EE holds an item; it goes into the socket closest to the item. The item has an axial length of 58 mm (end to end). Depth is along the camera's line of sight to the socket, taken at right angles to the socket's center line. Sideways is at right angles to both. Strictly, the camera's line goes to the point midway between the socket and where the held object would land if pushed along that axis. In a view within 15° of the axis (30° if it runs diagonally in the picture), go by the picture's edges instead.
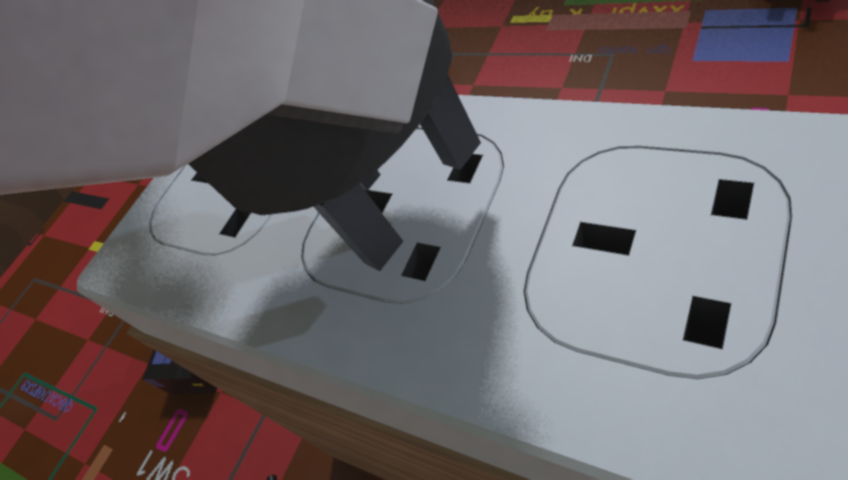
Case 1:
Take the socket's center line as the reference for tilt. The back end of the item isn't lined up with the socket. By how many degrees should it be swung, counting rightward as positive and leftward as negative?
+5°
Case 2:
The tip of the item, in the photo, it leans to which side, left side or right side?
right
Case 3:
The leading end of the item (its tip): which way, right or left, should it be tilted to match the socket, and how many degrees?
Left, 5°
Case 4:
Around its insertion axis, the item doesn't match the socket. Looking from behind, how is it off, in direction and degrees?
Clockwise by 15°
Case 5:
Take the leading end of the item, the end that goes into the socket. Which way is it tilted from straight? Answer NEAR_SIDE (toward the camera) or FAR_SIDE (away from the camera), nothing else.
NEAR_SIDE
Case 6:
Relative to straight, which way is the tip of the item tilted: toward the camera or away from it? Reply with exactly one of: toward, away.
toward
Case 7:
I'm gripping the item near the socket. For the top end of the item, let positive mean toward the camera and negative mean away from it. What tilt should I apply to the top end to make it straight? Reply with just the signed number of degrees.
5
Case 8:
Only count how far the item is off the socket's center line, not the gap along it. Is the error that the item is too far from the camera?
No
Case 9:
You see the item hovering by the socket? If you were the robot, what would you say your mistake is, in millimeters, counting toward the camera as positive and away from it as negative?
+3.7 mm
